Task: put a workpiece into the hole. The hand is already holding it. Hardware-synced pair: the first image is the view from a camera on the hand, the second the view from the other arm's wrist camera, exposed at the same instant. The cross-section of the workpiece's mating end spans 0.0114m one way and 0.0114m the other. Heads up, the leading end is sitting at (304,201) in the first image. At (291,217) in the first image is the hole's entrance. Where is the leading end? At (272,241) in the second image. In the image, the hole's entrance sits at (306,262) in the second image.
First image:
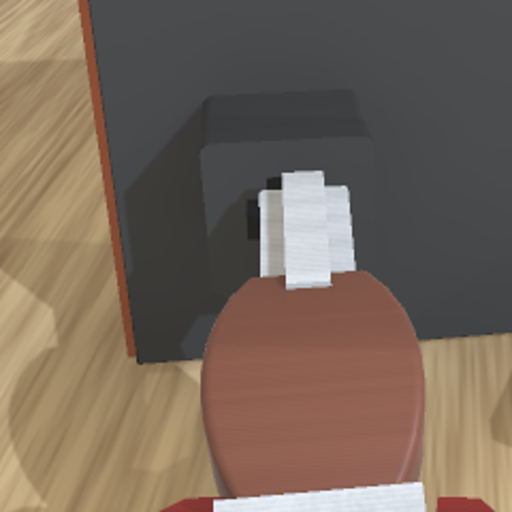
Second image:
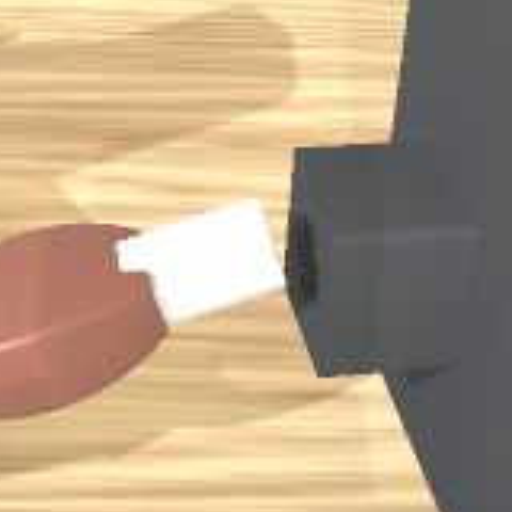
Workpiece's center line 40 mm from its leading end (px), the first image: (318,462)
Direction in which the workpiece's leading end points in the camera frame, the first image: [-0.14, -0.72, 0.68]
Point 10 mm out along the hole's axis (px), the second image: (232,267)
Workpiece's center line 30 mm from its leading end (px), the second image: (53,314)
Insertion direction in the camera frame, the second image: [0.98, -0.08, 0.19]
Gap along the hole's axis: 5.3 mm
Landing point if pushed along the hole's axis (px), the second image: (312,239)
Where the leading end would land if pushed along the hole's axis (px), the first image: (302,184)

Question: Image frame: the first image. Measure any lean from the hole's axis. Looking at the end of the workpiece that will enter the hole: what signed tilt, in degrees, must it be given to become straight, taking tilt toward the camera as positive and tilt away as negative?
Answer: -19°

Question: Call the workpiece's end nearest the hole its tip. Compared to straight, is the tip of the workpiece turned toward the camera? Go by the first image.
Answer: Yes

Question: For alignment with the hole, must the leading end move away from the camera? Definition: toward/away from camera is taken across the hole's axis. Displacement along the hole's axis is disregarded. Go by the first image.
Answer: Yes

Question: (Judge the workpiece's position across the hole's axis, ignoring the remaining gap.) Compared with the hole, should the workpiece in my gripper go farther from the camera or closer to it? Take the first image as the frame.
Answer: It should go farther from the camera.

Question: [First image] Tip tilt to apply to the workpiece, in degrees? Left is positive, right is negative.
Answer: +3°

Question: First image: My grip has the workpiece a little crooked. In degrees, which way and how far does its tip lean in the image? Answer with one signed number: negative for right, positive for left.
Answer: -3°

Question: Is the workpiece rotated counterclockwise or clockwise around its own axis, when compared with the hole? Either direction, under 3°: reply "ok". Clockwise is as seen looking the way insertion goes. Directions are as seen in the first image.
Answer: ok
